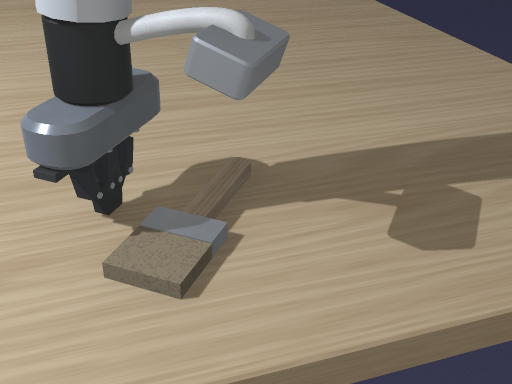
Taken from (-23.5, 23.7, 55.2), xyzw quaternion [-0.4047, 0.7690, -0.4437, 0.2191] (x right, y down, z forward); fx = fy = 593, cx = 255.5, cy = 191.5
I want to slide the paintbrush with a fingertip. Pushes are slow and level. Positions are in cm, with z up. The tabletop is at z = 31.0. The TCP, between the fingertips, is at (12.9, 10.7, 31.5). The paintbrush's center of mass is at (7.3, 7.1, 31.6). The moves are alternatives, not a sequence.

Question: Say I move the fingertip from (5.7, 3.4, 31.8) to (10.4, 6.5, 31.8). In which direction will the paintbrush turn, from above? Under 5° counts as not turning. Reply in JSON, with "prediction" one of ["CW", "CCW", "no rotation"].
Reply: {"prediction": "CCW"}

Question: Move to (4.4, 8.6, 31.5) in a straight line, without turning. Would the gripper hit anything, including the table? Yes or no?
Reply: Yes

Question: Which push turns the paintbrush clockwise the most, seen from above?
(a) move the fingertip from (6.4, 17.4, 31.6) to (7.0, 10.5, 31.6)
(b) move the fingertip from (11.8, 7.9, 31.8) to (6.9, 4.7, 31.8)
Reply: (b)
